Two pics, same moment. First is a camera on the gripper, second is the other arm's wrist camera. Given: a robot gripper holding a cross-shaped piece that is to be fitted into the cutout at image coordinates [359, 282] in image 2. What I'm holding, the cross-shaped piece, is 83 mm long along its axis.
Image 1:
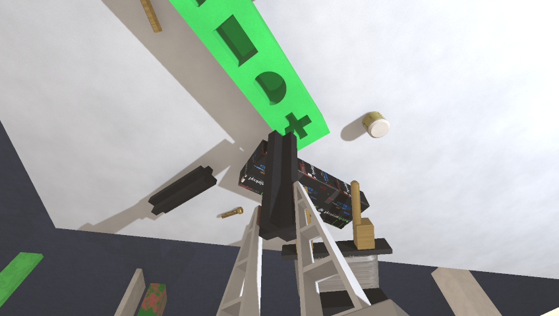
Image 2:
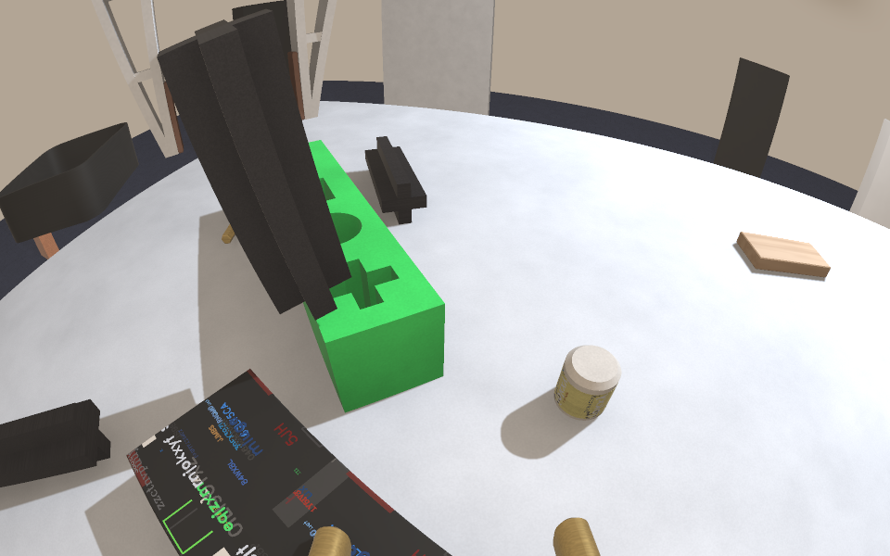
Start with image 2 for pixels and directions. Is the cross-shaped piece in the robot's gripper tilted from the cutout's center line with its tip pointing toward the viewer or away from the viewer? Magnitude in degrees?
7° away

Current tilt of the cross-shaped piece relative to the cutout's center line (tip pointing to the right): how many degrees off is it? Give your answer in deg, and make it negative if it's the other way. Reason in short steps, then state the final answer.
Tip at x=311, y=288
50 mm back along its center line: x=255, y=154
If it were straight, that would be at x=282, y=138
The difference has a component of 26.8 px to the left
At about 3.89 px/mm, that's 26.8 / 3.89 = 6.9 mm
Its rear end leans asin(6.9 / 50) = 8° that way, so its tip points to the right
Final answer: 8

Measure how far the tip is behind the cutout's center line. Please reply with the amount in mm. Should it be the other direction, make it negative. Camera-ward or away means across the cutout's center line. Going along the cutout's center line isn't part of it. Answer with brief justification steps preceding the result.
Image 2: tip at x=311, y=288, cutout at x=359, y=282
Image 1: tip at x=281, y=141, cutout at x=296, y=126
Let g be the gap along the axis, d the offset away from image 2's camera, and s the offset to the right in image 2
s ≈ -15.8 mm
In image 2 it looks 0.3 mm out along the axis: 0.78 g + 0.62 d + 0.04 s = 0.3
In image 1 it looks 9.5 mm out along the axis: 0.48 g - 0.86 d - 0.18 s = 9.5
Solving: g = 5.1 mm, d = -4.9 mm
Final answer: -4.9

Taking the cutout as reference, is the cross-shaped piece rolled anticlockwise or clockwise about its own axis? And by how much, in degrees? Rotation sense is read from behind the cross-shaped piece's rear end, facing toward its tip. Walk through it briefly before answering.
Across its tip, its midline runs from x=276, y=306 to x=347, y=270
Matched to the cutout, that would run from x=275, y=304 to x=348, y=272
So it's rolled about 5° anticlockwise
Final answer: 5° anticlockwise
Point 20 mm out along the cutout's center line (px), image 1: x=298, y=138
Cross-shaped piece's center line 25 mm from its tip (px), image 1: x=281, y=162
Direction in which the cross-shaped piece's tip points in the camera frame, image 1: [0.03, -0.72, 0.70]
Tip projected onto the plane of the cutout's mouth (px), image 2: x=314, y=300
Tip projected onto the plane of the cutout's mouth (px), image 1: x=281, y=138
